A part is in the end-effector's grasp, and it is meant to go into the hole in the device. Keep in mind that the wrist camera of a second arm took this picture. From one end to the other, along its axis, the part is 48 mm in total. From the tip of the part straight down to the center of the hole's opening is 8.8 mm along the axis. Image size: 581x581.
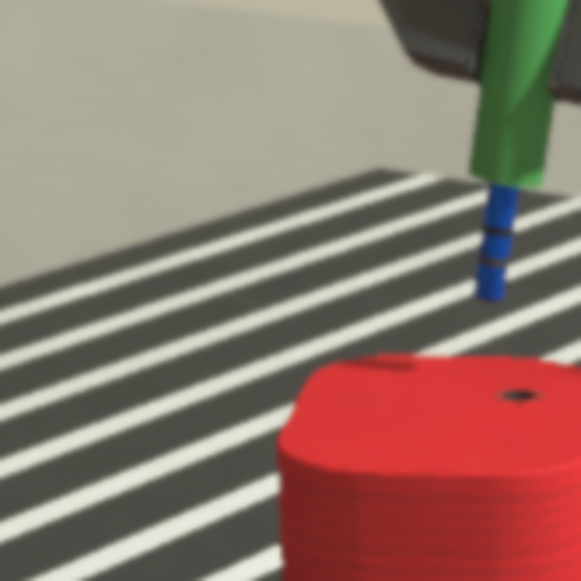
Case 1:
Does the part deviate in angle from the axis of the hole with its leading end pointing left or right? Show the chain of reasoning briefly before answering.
Leading end at x=487, y=299
30 mm back along its center line: x=526, y=31
If it were straight, that would be at x=487, y=28
The difference has a component of 39.8 px right
At about 9.11 px/mm, that's 39.8 / 9.11 = 4.4 mm
Its top leans asin(4.4 / 30) = 8° that way, so its leading end points left
Answer: Left
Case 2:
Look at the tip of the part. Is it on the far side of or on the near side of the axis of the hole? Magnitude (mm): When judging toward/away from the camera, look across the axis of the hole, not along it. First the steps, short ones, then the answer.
Leading end at x=487, y=299, hole at x=519, y=395
Gap along the axis ≈ 8.8 mm
Pushed straight in, it lands at x=487, y=374
Its miss has a component of 21.3 px to the far side
Scale that way ≈ 2.5 px/mm
Offset = 21.3 / 2.5 = 8.5 mm
Answer: 8.5 mm to the far side
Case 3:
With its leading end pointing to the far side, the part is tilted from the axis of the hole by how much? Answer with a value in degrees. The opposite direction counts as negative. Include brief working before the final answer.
If it were straight, the part would be seen about 75° from end-on
It's seen about 75° from end-on
Its top leans 75 - 75 = 0°
Answer: 0
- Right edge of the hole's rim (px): x=537, y=395
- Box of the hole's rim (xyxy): [501, 390, 536, 401]
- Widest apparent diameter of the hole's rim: 35 px
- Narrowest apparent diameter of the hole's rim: 10 px
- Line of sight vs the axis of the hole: 73 degrees
